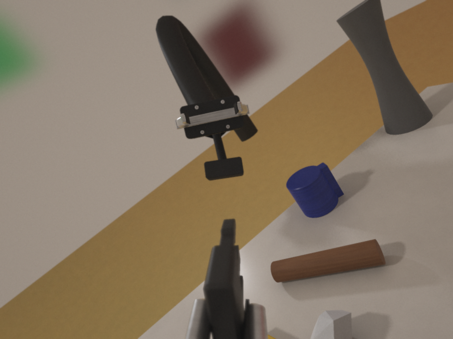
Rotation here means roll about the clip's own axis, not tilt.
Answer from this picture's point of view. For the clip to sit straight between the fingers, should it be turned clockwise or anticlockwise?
Clockwise
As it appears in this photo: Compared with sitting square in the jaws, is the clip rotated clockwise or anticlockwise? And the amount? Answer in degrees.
Anticlockwise, 11°
